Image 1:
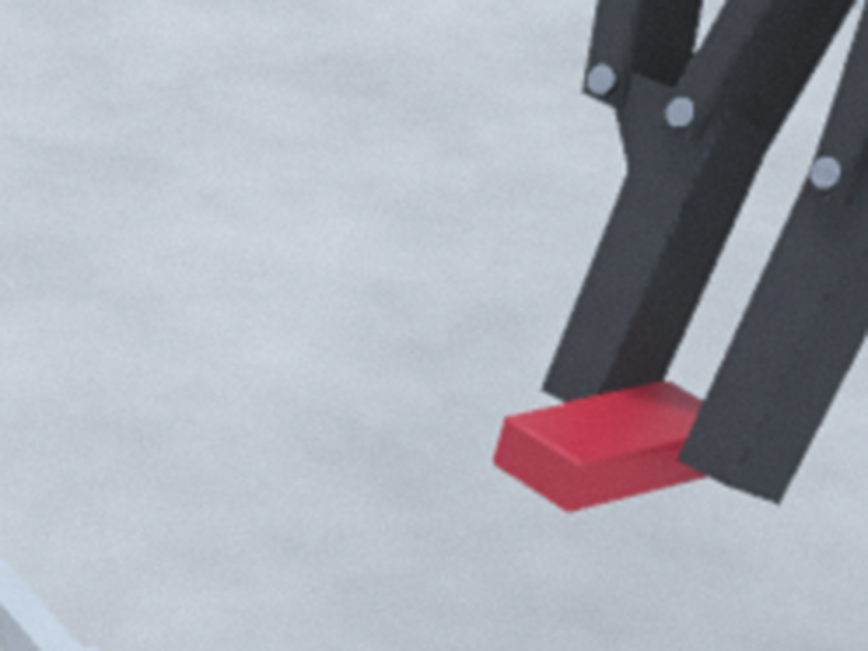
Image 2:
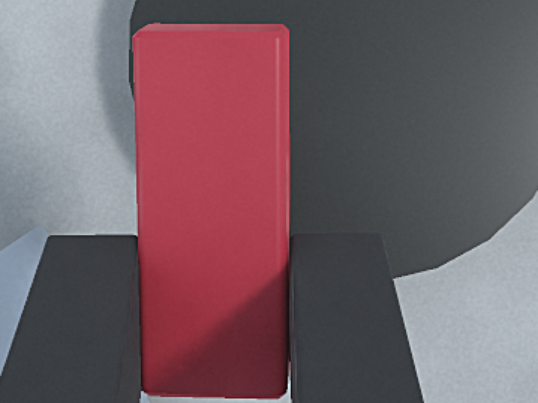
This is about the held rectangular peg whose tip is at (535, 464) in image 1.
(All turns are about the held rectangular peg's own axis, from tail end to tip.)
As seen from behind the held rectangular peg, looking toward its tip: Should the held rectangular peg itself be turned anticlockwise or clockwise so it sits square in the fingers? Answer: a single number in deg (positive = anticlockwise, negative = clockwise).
-4
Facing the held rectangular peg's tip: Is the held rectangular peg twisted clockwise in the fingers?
Yes
